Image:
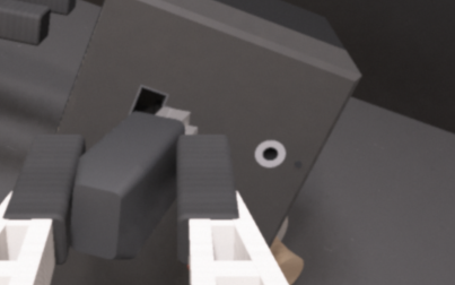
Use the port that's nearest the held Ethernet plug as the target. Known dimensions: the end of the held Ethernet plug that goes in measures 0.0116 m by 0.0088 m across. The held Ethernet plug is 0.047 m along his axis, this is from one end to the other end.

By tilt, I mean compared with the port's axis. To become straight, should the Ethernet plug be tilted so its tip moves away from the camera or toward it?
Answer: It should be tilted so its tip moves toward the camera.
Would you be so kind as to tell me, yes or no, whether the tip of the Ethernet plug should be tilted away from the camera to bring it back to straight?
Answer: No
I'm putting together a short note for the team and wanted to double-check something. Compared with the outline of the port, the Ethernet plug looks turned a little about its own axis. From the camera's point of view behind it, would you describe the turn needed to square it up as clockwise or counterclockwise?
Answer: Clockwise
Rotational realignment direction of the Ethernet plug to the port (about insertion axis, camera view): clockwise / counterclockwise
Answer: clockwise
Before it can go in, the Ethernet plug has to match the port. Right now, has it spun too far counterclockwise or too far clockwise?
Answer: counterclockwise
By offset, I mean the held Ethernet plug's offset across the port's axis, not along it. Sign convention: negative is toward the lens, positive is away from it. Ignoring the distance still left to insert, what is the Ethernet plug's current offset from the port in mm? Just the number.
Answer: -5.9
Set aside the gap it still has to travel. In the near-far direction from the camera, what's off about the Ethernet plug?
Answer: It's too near the camera.
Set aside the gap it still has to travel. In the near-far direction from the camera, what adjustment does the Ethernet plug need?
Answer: Move it farther from the camera.
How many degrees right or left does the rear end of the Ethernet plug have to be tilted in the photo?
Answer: 17° right.
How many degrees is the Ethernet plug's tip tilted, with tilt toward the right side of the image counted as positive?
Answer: 17°
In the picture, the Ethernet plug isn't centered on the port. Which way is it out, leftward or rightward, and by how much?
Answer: Rightward, 7.3 mm
